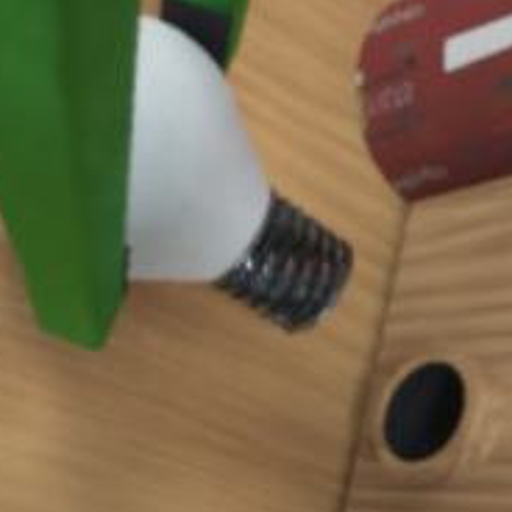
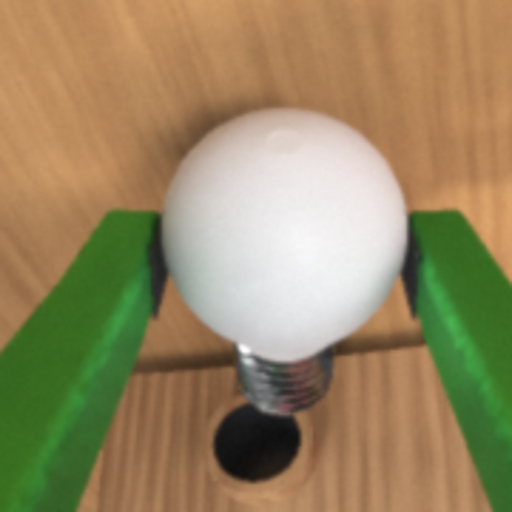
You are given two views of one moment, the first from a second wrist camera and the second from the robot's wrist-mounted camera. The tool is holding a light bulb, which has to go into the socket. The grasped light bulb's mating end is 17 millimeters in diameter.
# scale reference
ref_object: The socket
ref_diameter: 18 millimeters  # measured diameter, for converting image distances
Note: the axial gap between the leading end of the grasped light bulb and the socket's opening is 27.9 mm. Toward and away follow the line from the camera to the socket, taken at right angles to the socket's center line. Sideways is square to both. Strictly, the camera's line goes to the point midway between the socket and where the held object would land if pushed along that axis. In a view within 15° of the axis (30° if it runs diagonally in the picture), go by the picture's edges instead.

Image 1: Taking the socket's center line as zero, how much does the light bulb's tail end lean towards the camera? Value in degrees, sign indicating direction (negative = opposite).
-11

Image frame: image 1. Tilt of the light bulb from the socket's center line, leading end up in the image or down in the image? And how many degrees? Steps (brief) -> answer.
Leading end at (318, 290)
30 mm back along its center line: (162, 182)
If it were straight, that would be at (163, 213)
The difference has a component of 29.4 px up in the image
At about 7.29 px/mm, that's 29.4 / 7.29 = 4.0 mm
Its tail end leans asin(4.0 / 30) = 8° that way, so its leading end points down in the image
=> 8° down

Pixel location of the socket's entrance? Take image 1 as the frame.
(423, 411)

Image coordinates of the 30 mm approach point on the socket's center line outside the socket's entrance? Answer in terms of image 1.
(291, 353)

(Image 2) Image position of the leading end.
(284, 376)

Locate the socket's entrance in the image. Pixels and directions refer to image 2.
(256, 441)

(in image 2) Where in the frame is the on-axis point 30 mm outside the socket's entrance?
(219, 374)

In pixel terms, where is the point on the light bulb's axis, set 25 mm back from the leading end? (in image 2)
(284, 286)

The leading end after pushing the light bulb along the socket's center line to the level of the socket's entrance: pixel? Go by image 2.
(311, 438)

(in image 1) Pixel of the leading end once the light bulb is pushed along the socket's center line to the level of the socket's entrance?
(438, 349)

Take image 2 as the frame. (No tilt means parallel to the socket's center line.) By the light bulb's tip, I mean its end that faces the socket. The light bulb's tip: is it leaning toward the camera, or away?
toward

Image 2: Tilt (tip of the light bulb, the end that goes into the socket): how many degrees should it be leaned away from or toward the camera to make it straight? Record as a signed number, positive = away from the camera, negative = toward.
2°
